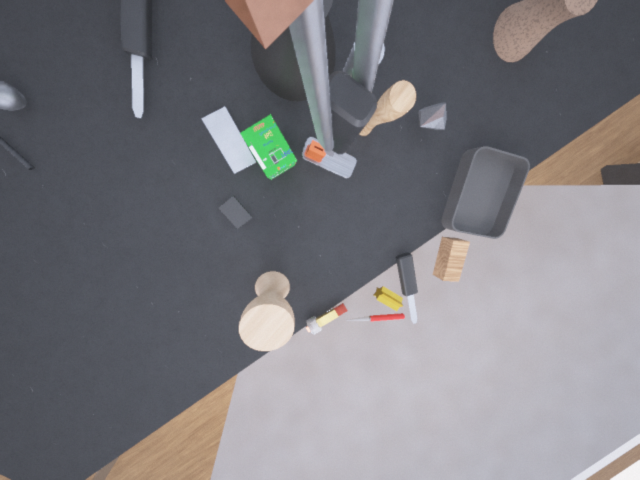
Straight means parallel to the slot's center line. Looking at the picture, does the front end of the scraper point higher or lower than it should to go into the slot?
lower
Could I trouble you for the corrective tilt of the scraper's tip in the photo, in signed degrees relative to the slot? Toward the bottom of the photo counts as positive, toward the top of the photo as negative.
-2°
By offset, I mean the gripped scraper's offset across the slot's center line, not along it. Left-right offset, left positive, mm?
-5.6 mm
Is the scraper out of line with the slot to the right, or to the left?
right
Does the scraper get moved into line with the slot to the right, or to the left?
left
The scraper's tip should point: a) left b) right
a
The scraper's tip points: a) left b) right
b
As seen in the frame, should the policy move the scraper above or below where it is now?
Above
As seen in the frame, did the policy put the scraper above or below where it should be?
Below
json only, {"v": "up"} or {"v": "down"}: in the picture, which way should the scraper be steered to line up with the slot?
{"v": "up"}
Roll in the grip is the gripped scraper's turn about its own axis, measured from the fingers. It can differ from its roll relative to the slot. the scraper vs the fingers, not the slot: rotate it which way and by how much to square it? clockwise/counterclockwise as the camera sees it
clockwise, 17°
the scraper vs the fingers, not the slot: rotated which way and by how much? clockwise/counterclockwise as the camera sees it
counterclockwise, 17°
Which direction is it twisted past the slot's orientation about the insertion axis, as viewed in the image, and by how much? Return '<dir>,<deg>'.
clockwise,11
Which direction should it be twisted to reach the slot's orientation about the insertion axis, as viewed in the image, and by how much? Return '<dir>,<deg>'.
counterclockwise,11
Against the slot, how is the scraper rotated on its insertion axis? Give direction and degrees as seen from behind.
Clockwise 11°
